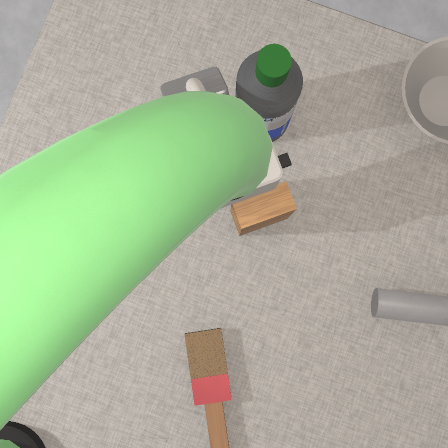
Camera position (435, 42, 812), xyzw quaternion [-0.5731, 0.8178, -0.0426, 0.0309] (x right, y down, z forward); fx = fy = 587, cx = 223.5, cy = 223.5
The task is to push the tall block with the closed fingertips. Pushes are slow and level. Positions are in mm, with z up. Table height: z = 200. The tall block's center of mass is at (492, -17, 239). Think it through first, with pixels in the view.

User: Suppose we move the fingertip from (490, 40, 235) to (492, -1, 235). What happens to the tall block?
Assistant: Center of mass: (261, 210)
Path: (207, 232) to (246, 216)
The line of the push goes through the center of mass.
That leaves almost no lever to turn it.
Answer: It slides along with almost no turn.
